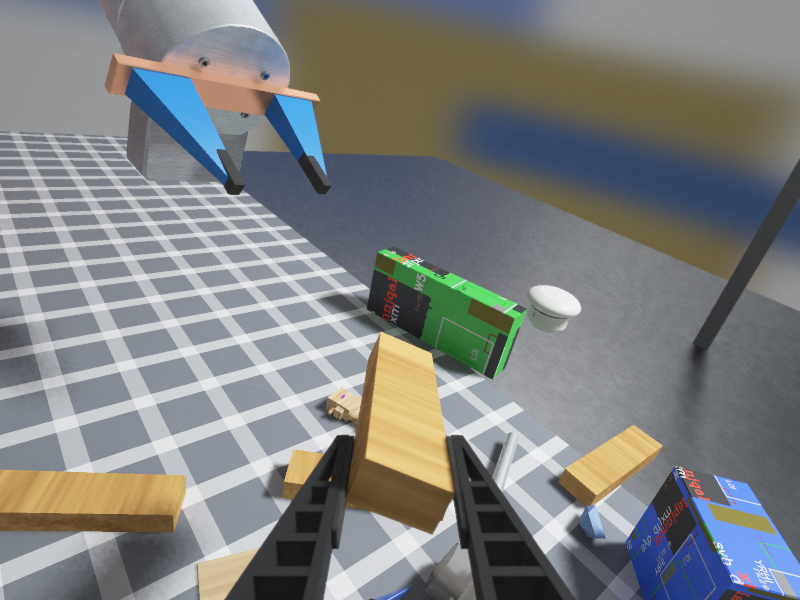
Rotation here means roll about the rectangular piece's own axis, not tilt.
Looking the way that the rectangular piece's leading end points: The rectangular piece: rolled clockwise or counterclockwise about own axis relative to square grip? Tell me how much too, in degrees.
Clockwise, 24.4 deg
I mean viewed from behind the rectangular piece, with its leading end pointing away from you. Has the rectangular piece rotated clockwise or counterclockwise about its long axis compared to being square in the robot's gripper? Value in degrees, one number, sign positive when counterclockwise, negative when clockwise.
-24.4
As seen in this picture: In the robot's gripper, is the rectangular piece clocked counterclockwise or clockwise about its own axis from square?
Clockwise
